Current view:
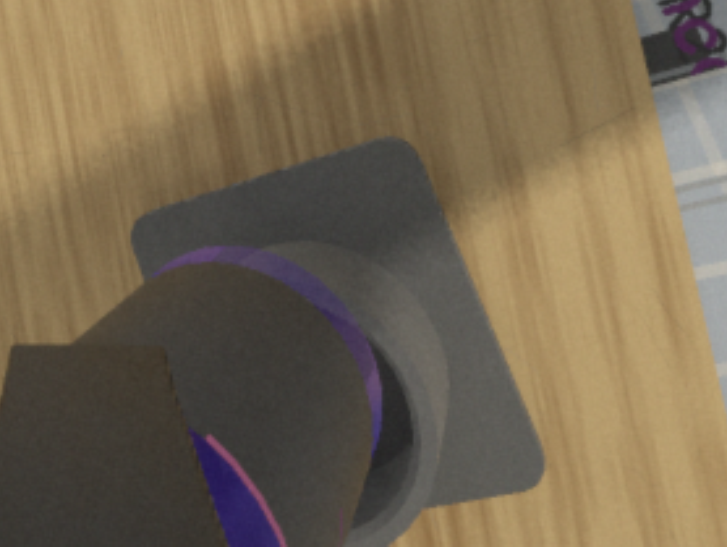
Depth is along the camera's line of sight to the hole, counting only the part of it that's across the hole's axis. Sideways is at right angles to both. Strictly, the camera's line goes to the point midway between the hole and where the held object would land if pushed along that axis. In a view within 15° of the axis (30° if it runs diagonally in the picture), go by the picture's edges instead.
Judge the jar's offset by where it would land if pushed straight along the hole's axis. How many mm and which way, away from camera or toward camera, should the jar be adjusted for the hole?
28.6 mm away from the camera.
